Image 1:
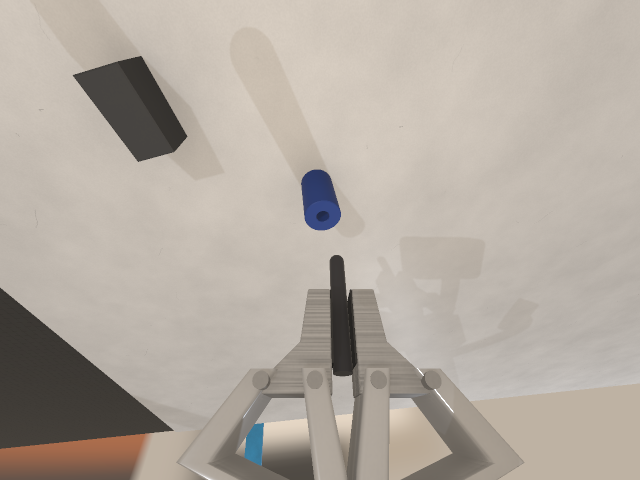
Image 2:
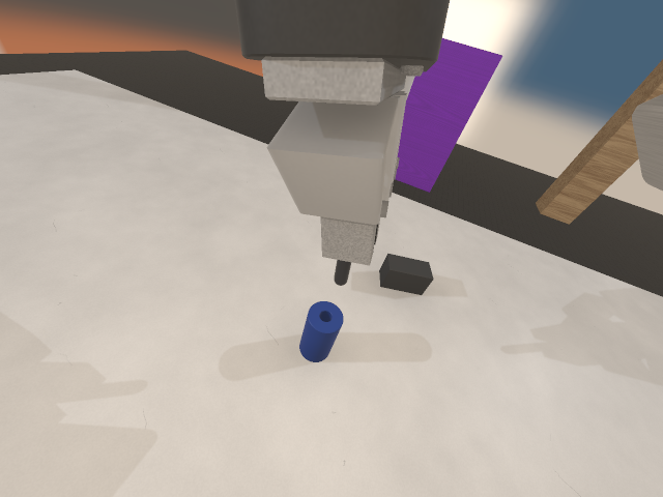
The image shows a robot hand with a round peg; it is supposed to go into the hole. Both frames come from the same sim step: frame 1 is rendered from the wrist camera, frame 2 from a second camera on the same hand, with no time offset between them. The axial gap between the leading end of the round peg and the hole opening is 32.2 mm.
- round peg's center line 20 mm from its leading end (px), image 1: (338, 296)
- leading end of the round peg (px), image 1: (336, 256)
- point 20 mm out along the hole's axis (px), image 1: (327, 240)
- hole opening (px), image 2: (326, 316)

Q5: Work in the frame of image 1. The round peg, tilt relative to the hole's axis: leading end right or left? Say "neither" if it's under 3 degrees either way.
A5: right

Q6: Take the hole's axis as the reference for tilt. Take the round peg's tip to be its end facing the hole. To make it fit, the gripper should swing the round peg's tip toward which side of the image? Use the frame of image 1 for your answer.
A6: Left
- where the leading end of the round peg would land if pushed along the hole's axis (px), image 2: (326, 320)
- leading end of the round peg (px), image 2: (339, 283)

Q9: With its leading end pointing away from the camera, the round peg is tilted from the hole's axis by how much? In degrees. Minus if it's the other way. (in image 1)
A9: -5.5

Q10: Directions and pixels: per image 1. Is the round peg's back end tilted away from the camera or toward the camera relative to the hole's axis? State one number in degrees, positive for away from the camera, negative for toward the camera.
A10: 5.5
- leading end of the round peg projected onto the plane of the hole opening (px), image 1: (327, 214)
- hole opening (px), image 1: (322, 216)
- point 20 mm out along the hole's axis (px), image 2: (333, 294)
